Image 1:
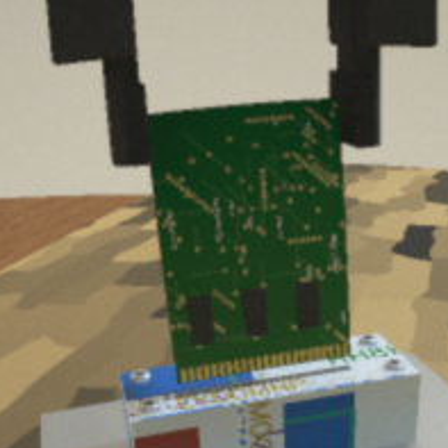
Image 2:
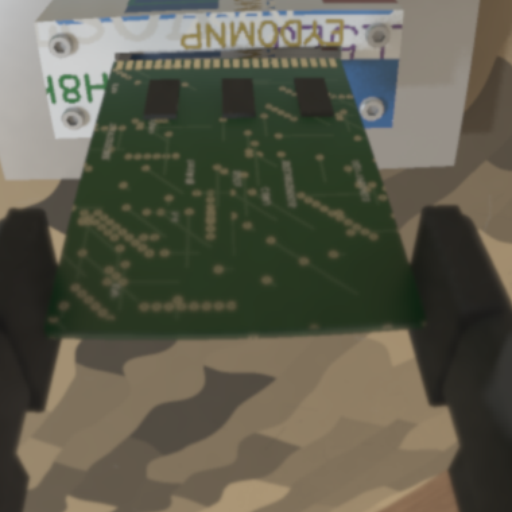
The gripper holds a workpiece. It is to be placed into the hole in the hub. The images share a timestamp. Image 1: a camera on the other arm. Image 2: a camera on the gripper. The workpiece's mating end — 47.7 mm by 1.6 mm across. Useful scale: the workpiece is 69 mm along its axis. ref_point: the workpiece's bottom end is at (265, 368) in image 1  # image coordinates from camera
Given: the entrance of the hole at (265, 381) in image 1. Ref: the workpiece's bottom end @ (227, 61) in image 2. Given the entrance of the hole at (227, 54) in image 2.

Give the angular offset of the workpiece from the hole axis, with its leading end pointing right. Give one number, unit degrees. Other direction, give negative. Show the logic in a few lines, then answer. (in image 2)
Leading end at (227, 61)
50 mm back along its center line: (232, 229)
If it were straight, that would be at (225, 209)
The difference has a component of 7.4 px right
At about 7.1 px/mm, that's 7.4 / 7.1 = 1.0 mm
Its back end leans asin(1.0 / 50) = 1° that way, so its leading end points left
Answer: -1
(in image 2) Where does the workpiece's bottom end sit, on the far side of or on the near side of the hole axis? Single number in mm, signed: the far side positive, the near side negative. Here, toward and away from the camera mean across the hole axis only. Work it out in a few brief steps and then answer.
Image 2: leading end at (227, 61), hole at (227, 54)
Image 1: leading end at (265, 368), hole at (265, 381)
Let g be the gap along the axis, d the offset away from image 2's camera, and s the offset to the right in image 2
s ≈ -0.1 mm
In image 2 it looks 1.4 mm out along the axis: 0.4 g + 0.92 d = 1.4
In image 1 it looks 3.3 mm out along the axis: 0.89 g + 0.44 d - 0.1 s = 3.3
Solving: g = 3.8 mm, d = -0.1 mm
Answer: -0.1
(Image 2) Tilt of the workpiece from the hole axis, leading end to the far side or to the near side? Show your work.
If it were straight, the workpiece would be seen about 24° from end-on
It's seen about 28° from end-on
Its back end leans 28 - 24 = 4° to the far side, so its leading end points to the near side
Answer: Near side
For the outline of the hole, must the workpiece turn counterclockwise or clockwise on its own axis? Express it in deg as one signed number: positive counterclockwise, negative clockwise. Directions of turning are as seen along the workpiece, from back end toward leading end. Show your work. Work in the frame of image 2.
Across its leading end, its midline runs from (116, 63) to (338, 61)
Matched to the hole, that would run from (116, 66) to (338, 58)
So it's rolled about 2° clockwise
Answer: 2
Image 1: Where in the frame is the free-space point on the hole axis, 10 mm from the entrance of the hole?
(264, 347)
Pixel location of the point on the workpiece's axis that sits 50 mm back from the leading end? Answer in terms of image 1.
(249, 179)
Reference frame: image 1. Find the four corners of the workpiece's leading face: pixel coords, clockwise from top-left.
(178, 382), (347, 354), (349, 356), (179, 384)
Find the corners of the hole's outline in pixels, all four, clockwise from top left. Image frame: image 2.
(114, 52), (342, 45), (341, 58), (115, 65)
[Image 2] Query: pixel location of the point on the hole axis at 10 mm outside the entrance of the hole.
(227, 74)
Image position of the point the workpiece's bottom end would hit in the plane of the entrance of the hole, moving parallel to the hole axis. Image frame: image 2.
(227, 54)
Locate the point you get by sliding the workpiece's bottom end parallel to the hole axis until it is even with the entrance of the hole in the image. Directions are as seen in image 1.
(266, 381)
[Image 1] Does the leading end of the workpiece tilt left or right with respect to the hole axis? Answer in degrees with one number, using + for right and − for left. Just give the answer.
2
